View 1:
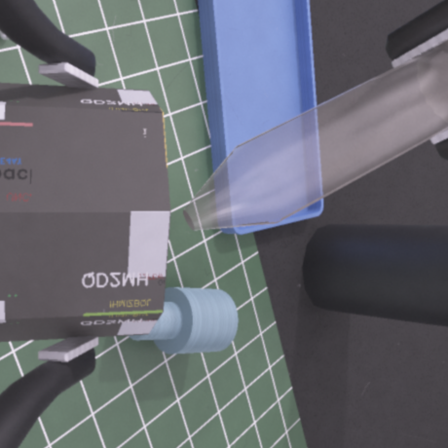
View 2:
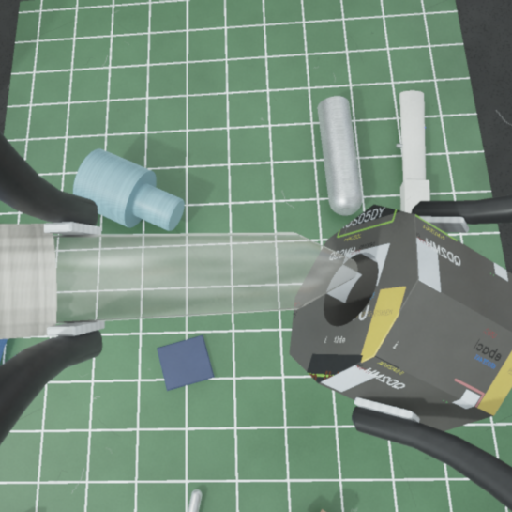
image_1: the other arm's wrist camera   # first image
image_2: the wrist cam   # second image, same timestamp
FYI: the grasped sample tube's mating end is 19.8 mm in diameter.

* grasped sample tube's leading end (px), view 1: (188,220)
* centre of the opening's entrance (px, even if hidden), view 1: (149,212)
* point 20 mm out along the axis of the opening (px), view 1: (233,212)
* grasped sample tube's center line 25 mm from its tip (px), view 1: (281,171)
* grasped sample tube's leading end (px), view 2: (352,269)
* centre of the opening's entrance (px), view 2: (349,288)
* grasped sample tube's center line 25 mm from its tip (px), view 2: (268,272)
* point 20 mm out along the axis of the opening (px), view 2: (293,258)
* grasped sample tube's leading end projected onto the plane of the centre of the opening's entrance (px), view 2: (372,280)
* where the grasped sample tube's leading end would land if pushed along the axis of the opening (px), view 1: (156,220)
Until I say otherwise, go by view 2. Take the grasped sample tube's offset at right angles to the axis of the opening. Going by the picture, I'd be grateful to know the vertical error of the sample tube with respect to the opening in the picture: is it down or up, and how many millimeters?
Up, 5.1 mm
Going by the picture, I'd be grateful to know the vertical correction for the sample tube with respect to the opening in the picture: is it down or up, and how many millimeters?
Down, 5.1 mm
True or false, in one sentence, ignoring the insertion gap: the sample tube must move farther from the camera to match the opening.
True, it must move farther from the camera.
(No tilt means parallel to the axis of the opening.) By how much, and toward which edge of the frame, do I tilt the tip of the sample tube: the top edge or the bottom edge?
26° toward the bottom edge
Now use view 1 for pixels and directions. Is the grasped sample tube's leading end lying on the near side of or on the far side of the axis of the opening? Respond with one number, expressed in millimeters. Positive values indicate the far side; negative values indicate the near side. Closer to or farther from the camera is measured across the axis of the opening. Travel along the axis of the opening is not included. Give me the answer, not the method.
-9.3
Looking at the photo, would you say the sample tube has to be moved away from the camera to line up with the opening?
Yes
